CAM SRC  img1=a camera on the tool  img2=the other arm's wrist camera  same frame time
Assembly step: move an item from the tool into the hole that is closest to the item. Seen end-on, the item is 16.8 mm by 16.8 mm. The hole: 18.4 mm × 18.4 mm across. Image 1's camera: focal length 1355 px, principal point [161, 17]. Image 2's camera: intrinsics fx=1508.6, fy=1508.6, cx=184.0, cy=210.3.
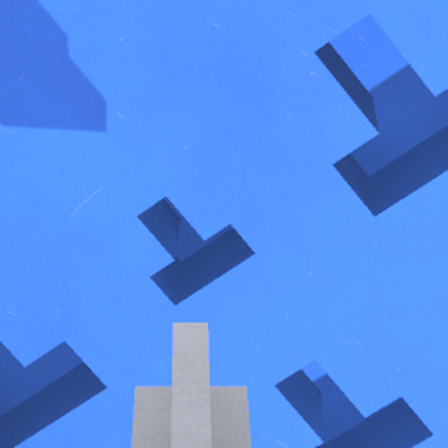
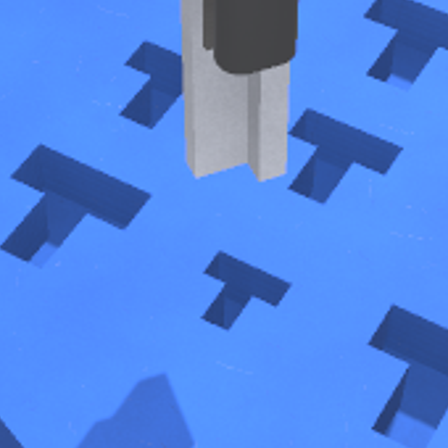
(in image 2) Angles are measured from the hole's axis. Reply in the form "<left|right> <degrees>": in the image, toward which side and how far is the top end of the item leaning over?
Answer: left 2

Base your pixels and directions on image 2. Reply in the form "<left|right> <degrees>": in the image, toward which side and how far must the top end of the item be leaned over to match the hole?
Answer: right 2

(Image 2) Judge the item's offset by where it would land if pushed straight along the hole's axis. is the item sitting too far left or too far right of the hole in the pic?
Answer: too far left

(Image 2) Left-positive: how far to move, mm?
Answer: -2.7 mm

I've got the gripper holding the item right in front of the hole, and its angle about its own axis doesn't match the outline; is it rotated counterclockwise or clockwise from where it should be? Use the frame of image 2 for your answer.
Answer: It's rotated 38° clockwise from where it should be.

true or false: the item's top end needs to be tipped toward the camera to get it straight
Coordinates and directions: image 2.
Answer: true

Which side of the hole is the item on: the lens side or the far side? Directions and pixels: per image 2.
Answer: the far side

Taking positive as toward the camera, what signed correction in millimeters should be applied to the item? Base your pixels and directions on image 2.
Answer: +2.9 mm
